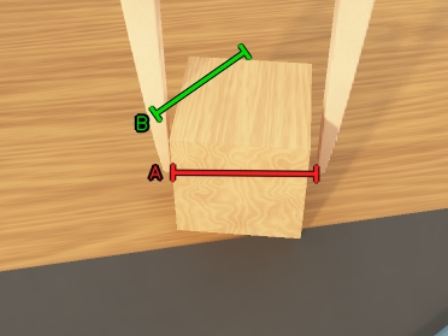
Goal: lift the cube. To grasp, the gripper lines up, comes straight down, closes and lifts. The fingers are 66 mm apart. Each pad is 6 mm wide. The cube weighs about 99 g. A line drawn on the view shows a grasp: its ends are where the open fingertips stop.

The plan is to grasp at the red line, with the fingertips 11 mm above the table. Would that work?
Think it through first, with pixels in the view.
Open fingertips: (172, 172) and (316, 173)
Way in: clear.
The fingers overlap it by 43 mm from their tips.
Width at the pads: 55 mm
Once gripped, the pads press on it about 5° from head-on.
Weight: about 99 g
Center of mass: (244, 147), 1 mm horizontally from the middle of where it's gripped
The pads can hold that.
Answer: Yes.
